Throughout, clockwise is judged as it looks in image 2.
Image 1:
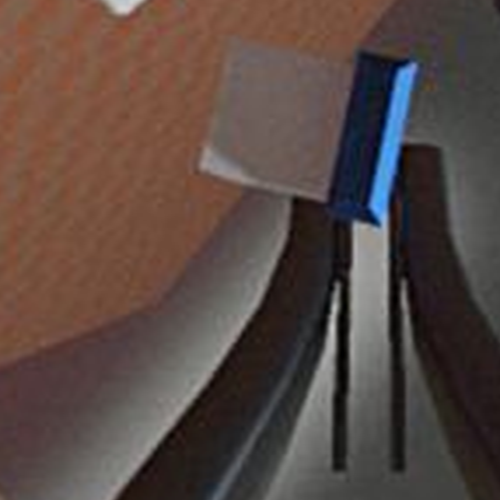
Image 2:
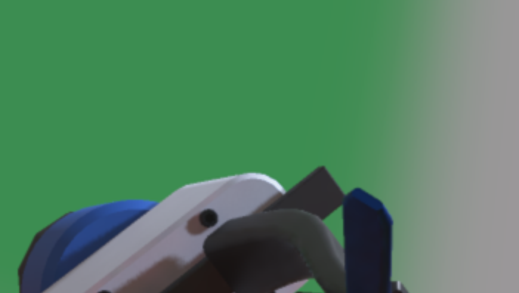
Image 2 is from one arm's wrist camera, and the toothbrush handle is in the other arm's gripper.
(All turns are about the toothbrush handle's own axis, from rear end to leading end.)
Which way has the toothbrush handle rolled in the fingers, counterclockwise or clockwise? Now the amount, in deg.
12° counterclockwise
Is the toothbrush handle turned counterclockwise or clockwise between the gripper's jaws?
Counterclockwise
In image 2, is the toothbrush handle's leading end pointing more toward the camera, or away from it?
Toward
